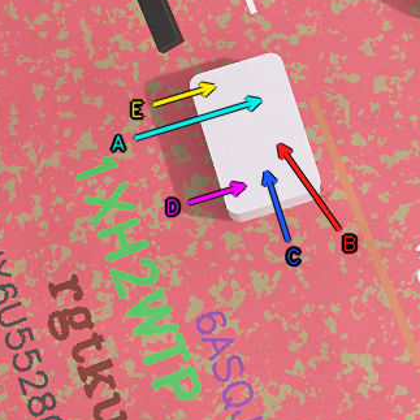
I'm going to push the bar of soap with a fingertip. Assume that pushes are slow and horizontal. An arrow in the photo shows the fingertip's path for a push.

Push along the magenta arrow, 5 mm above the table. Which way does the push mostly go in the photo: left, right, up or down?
right

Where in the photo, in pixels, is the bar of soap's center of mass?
(255, 137)

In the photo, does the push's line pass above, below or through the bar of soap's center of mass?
Below it

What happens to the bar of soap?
It slides, and turns counterclockwise by about 20° (seen from above).
